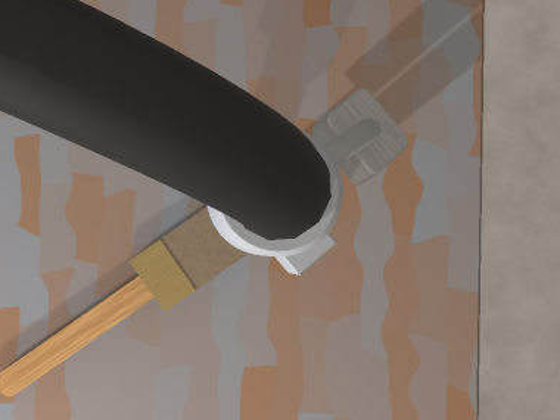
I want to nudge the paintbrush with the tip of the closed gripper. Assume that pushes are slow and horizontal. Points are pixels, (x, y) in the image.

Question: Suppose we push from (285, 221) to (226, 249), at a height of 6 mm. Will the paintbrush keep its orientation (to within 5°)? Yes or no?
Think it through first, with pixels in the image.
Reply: In the image, it goes mostly left.
The center of mass is at (138, 292).
The push's line passes through the center of mass.
Pushing left, through the center of mass, slides it with almost no turn.
Answer: Yes
